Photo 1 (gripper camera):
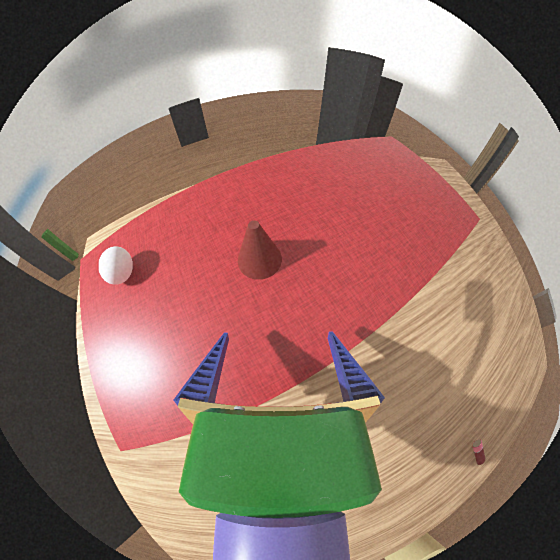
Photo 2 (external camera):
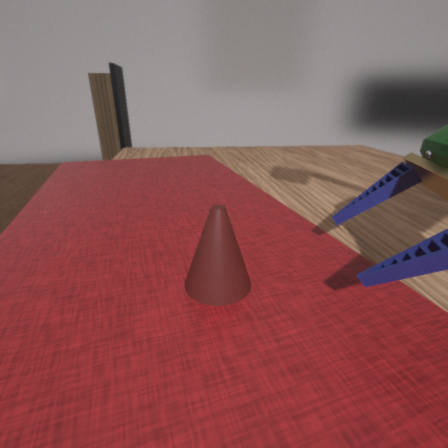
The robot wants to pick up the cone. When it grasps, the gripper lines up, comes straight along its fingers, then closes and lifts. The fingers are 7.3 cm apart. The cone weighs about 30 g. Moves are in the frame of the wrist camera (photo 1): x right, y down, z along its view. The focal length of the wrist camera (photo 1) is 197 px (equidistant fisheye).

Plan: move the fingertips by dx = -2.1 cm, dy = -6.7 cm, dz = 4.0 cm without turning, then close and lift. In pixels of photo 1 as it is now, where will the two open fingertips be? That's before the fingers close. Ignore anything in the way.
(217, 252) and (295, 250)

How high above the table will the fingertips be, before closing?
1.7 cm

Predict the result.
It's held firmly, and lifts cleanly.
